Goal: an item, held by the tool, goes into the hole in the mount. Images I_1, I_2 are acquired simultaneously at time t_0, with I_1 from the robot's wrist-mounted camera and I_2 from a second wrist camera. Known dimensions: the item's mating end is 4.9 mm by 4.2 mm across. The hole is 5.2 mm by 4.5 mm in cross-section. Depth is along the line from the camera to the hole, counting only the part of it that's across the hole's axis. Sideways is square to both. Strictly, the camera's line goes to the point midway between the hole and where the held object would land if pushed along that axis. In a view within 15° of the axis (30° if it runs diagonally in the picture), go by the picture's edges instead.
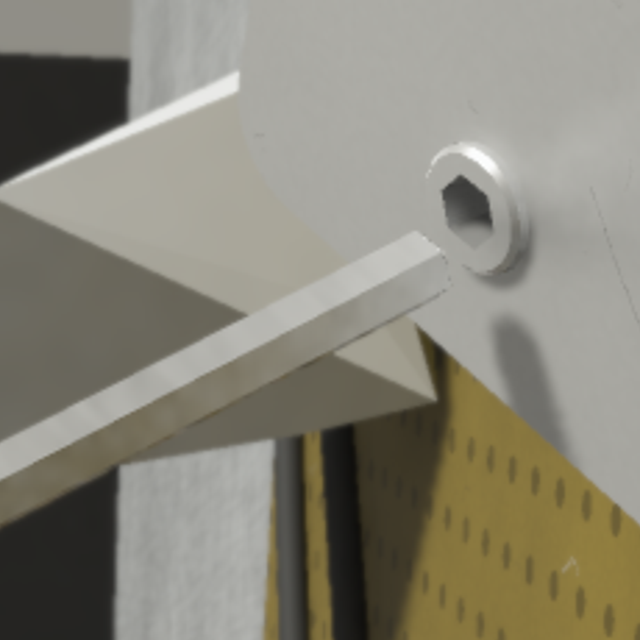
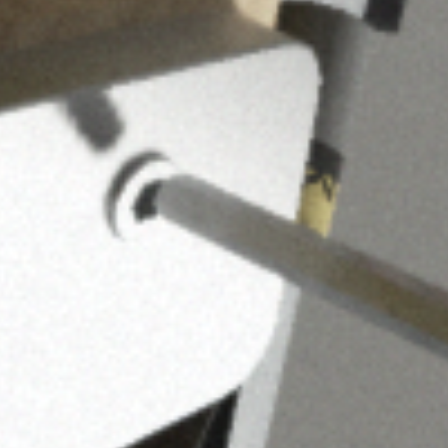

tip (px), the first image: [428, 263]
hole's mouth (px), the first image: [467, 212]
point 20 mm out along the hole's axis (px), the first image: [217, 309]
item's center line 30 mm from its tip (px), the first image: [48, 460]
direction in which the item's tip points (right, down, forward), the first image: [0.84, -0.41, 0.35]
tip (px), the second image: [171, 194]
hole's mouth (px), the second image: [149, 201]
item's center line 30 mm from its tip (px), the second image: [420, 312]
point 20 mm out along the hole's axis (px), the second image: [305, 290]
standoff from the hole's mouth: 3 mm
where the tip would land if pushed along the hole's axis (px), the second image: [146, 180]
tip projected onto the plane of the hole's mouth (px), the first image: [468, 247]
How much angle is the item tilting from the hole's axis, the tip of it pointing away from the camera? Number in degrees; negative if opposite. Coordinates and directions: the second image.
5
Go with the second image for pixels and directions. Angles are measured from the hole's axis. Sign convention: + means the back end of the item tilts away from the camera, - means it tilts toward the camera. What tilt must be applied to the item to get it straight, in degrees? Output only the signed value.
+5
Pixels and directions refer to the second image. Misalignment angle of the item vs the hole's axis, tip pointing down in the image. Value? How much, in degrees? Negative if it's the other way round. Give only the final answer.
3
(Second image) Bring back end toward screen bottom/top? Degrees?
Toward screen bottom, 3°
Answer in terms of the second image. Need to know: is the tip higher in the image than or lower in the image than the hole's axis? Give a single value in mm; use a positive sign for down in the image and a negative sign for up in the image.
-2
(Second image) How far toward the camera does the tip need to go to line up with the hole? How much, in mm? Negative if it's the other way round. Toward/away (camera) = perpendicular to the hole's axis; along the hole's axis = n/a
-2
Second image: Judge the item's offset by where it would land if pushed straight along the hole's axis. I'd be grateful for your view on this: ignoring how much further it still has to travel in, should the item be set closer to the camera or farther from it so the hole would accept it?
farther
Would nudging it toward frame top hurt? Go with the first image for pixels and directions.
No
